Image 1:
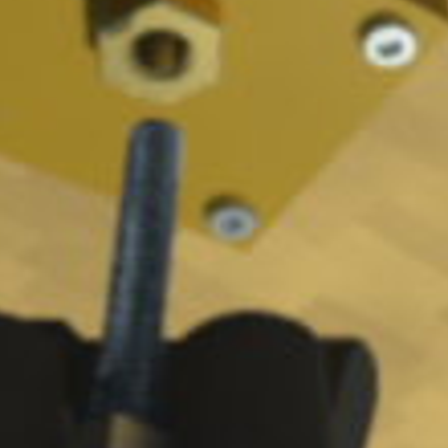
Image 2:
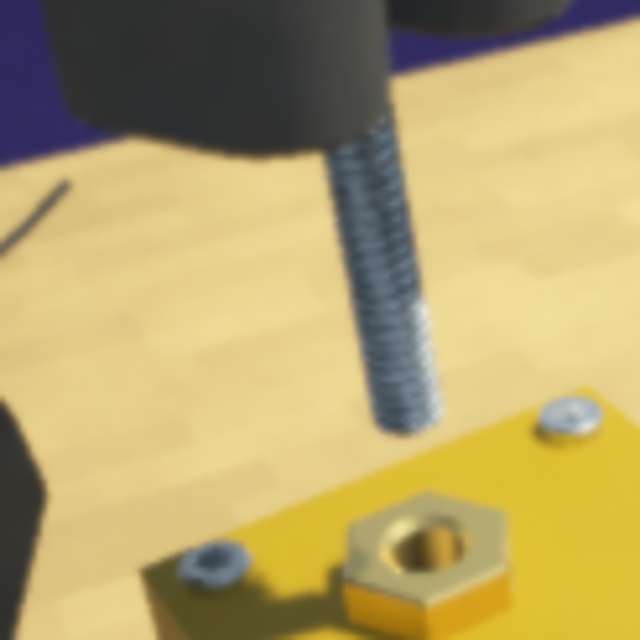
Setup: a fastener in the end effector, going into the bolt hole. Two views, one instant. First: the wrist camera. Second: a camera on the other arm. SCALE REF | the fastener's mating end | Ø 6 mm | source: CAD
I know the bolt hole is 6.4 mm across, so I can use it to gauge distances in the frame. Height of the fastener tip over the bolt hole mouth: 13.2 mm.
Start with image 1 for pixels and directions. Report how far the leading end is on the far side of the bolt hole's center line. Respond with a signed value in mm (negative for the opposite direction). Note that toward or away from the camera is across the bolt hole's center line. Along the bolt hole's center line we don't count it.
0
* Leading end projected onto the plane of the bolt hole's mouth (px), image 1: (159, 55)
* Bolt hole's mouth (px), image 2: (426, 543)
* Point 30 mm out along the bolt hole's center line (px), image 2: (383, 233)
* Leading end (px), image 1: (156, 135)
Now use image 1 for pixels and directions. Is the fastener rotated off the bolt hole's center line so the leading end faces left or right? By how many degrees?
Right, 3.1 deg
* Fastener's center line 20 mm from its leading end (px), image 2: (369, 202)
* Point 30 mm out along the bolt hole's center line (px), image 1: (152, 254)
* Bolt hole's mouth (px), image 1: (160, 55)
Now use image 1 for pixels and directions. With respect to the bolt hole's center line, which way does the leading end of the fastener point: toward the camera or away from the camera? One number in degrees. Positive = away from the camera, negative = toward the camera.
-0.3
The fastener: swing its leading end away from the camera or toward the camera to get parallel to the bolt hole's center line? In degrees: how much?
Away, 0.3 deg
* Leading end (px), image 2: (407, 417)
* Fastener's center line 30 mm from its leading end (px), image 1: (129, 361)
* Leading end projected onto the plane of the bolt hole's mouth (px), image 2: (425, 543)
